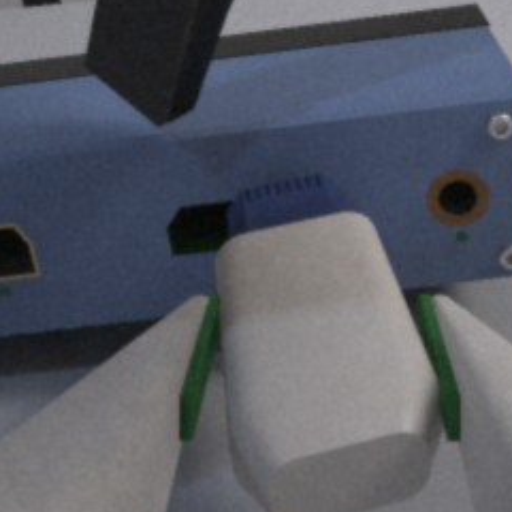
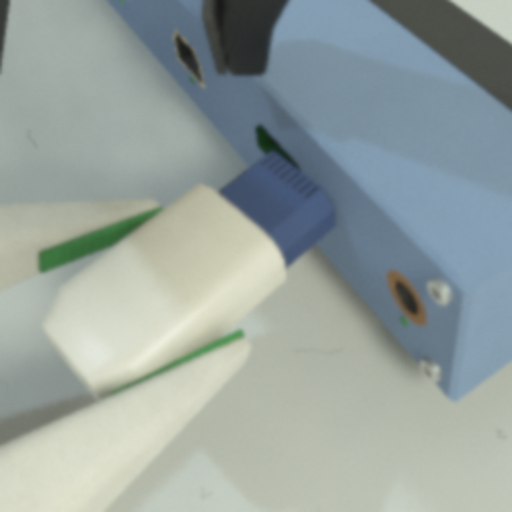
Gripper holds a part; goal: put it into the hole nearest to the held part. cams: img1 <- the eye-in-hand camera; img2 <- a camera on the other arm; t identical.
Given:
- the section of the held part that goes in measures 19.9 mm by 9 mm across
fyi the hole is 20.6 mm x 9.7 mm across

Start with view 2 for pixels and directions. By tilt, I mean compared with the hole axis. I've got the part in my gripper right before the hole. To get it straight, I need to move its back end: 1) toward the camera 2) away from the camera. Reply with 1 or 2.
2

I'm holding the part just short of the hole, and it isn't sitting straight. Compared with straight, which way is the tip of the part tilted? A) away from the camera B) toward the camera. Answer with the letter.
A

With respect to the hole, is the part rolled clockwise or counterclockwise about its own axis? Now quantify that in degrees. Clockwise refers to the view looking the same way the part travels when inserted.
clockwise, 0.6 degrees

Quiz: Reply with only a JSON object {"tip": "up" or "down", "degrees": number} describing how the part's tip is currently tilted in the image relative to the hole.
{"tip": "up", "degrees": 9.2}

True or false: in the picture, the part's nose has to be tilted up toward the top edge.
False

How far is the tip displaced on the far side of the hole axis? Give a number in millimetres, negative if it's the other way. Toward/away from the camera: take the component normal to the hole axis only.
-10.8

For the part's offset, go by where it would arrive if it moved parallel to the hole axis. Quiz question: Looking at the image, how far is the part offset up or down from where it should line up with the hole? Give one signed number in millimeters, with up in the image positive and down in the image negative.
-6.3 mm
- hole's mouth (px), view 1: x=224, y=226
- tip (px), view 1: x=284, y=202
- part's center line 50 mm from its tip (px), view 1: x=344, y=456
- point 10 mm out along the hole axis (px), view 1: x=217, y=261
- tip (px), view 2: x=299, y=183
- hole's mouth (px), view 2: x=280, y=158
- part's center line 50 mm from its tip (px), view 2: x=87, y=354
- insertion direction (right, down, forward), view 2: [0.83, -0.41, 0.38]
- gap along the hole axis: 2.5 mm
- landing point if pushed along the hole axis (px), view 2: x=310, y=177
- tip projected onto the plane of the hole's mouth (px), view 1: x=285, y=194
